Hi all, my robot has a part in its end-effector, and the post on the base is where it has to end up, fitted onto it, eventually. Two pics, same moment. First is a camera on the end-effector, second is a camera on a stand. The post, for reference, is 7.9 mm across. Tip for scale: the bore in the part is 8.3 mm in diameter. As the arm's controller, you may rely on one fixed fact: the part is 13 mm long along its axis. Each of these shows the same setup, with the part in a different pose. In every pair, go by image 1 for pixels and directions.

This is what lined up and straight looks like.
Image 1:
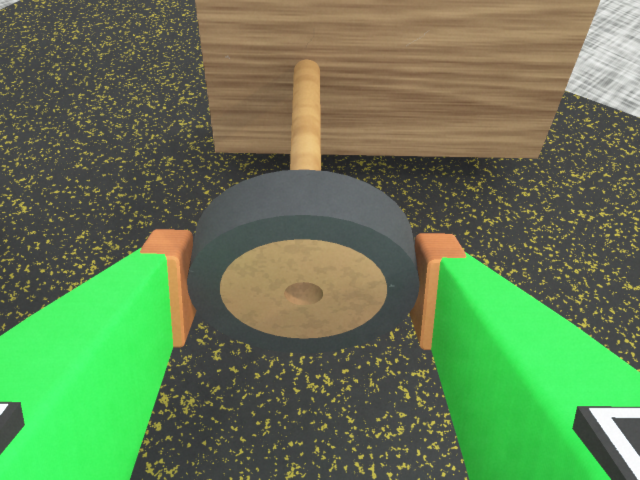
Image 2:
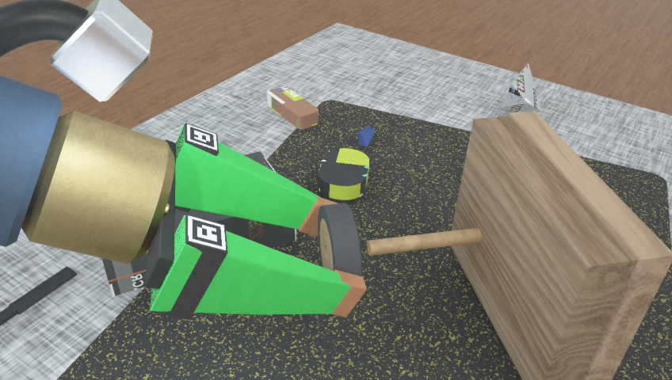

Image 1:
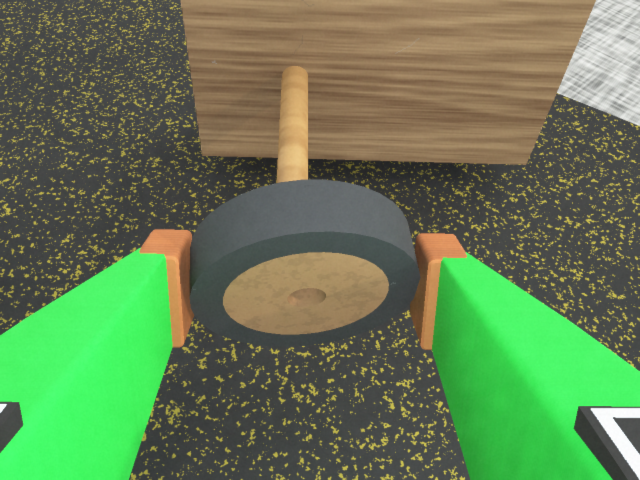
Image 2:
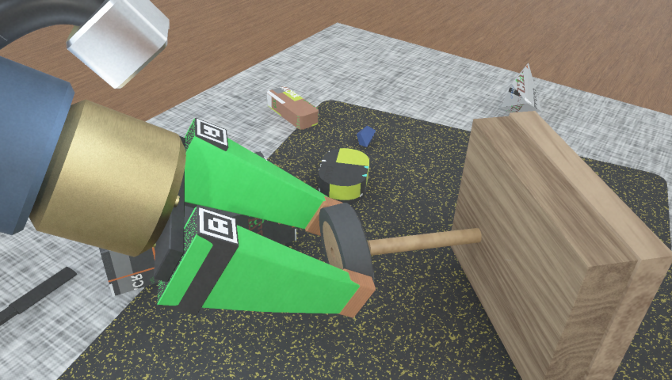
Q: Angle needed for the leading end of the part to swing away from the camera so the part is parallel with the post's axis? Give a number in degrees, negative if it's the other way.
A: +5
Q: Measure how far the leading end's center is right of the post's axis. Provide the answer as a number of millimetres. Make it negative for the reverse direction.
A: +2
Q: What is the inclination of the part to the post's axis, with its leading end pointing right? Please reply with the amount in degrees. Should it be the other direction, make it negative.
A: -6
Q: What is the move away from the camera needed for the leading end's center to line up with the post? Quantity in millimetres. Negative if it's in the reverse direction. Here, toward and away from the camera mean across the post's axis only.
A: +3
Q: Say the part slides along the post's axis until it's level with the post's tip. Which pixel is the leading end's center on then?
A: (301,224)
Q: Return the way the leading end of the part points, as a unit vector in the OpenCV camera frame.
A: [-0.11, -0.82, 0.56]

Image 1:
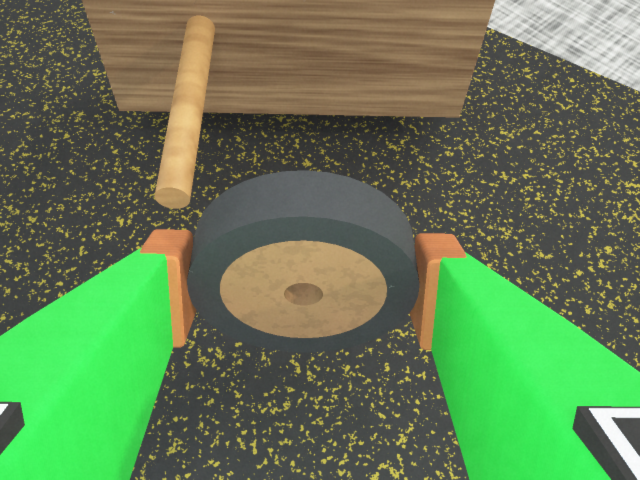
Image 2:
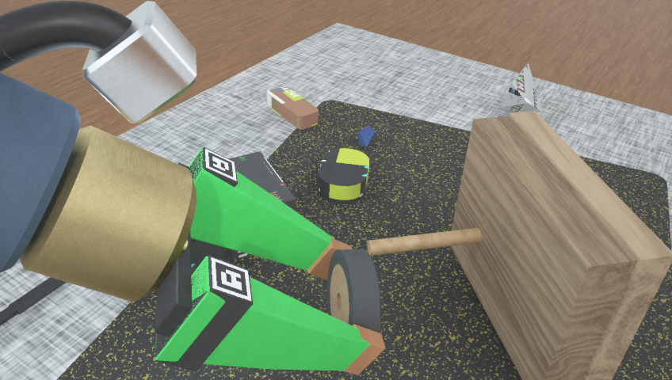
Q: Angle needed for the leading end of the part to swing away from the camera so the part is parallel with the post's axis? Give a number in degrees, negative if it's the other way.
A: -7
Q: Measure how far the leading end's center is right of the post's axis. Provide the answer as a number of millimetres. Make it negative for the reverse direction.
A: +30
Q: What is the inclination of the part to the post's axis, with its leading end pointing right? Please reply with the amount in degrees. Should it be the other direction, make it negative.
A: +1
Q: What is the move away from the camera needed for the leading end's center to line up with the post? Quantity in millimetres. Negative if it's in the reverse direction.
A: -1
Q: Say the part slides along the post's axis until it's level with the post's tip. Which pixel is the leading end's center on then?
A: (305,214)
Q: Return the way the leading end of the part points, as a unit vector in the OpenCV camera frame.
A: [0.00, -0.76, 0.65]
